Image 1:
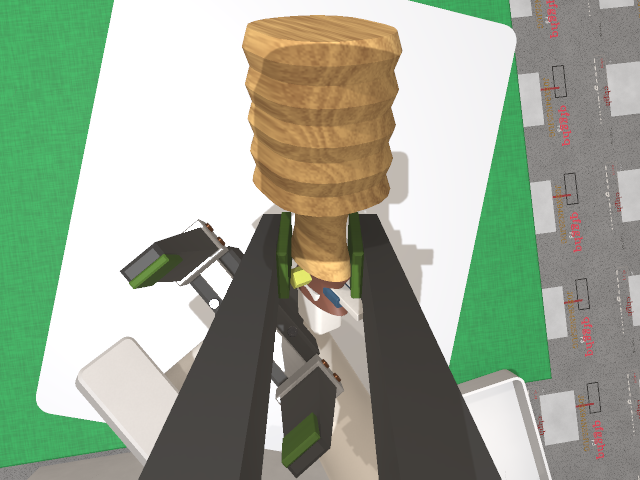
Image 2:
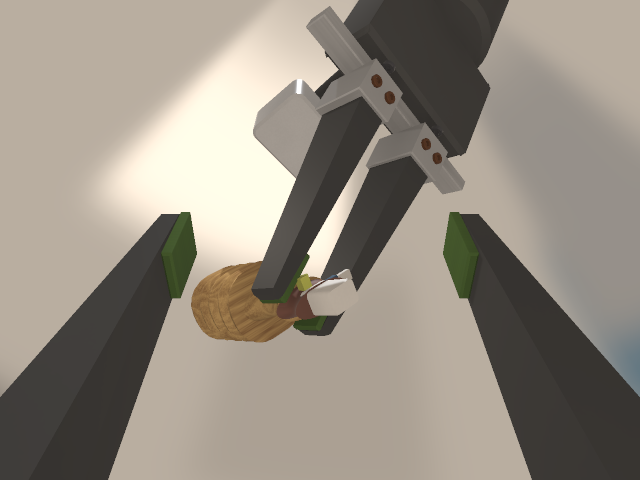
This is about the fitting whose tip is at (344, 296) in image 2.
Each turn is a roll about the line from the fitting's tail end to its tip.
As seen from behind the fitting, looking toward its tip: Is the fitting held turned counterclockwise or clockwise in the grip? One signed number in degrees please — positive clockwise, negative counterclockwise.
-31
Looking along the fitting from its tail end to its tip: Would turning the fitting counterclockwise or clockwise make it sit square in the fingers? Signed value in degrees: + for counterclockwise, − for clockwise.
-31
